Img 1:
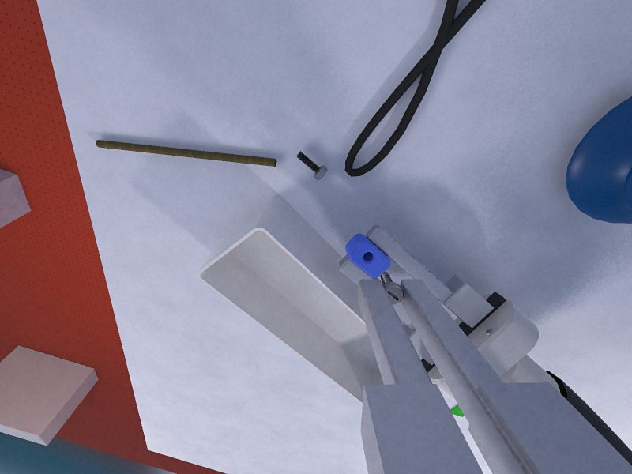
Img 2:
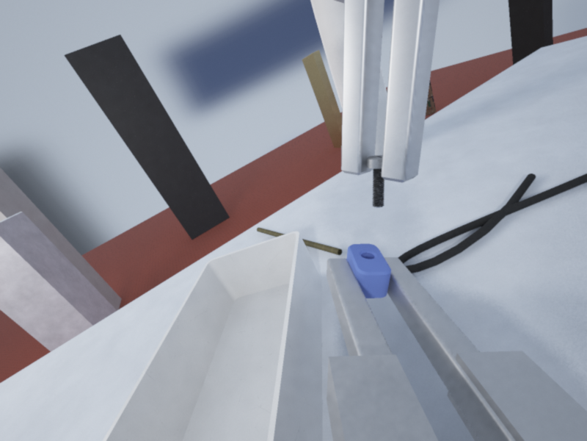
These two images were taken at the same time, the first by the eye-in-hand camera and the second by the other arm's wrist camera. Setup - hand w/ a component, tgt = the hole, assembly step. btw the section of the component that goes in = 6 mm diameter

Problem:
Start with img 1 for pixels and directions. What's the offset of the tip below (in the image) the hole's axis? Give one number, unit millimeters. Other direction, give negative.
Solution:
0

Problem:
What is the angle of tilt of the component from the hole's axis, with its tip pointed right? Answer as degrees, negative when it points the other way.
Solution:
8

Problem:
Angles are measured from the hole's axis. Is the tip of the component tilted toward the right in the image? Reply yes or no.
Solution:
yes

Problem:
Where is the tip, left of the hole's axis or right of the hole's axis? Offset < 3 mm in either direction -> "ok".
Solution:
ok

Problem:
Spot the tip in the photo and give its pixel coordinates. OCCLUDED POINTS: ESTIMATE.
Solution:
(384, 275)

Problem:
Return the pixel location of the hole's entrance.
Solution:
(368, 257)

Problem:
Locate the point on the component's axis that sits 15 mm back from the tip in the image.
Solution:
(389, 287)

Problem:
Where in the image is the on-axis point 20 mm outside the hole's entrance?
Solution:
(376, 269)

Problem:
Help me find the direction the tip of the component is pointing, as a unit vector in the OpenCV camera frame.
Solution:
[0.04, -0.30, 0.95]

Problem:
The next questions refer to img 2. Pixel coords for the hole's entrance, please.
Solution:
(368, 254)

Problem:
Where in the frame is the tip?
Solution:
(378, 206)

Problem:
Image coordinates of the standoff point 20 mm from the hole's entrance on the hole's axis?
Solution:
(372, 222)

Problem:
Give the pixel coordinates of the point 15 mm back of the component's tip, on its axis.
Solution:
(378, 176)

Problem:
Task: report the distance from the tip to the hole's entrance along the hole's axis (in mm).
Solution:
30 mm

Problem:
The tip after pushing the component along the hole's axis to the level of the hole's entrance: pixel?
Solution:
(371, 255)

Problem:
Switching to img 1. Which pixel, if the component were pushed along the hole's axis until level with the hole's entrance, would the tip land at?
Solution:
(371, 257)
